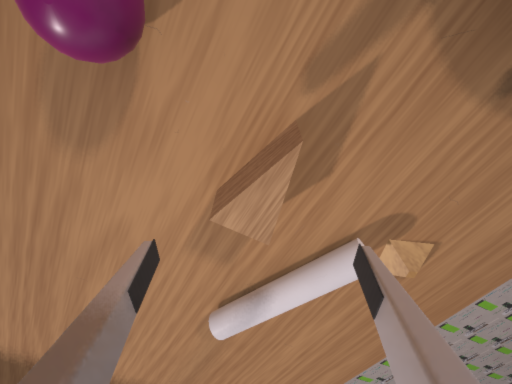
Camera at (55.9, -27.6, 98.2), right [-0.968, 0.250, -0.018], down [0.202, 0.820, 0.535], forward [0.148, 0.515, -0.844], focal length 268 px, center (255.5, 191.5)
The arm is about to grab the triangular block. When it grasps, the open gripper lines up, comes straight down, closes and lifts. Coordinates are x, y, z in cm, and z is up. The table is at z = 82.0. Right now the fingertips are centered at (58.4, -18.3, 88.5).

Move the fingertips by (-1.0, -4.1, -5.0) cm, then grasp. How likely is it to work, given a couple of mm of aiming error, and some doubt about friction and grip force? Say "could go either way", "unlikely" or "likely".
likely
